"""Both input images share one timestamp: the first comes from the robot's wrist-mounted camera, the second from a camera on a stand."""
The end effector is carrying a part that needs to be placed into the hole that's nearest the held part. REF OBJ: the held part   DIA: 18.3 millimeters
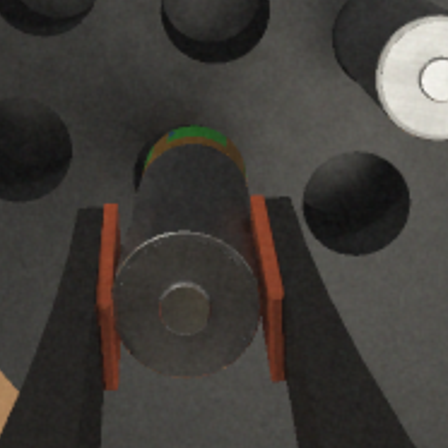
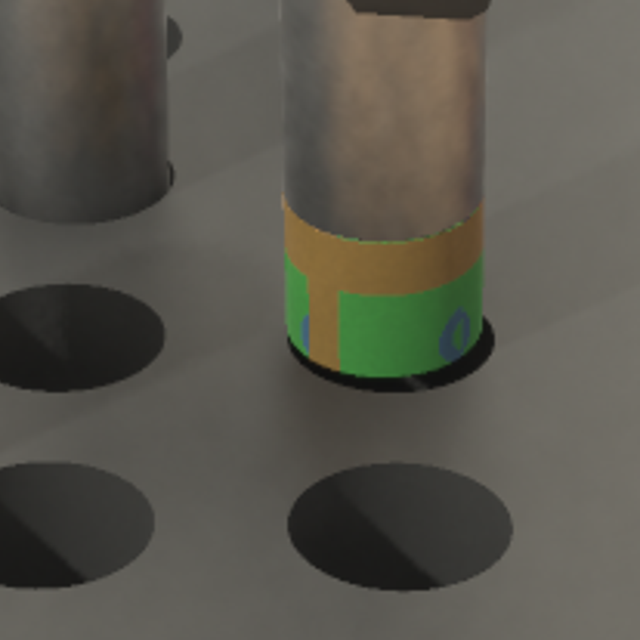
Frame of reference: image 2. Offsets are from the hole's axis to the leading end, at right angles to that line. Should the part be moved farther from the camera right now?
No
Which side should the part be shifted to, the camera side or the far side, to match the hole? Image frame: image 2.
The camera side, 1.3 mm.
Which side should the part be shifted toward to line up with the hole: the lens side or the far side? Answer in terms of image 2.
the lens side
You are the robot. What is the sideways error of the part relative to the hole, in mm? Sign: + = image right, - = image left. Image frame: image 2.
-0.6 mm
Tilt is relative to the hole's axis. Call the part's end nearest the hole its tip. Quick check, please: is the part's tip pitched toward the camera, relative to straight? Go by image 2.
No
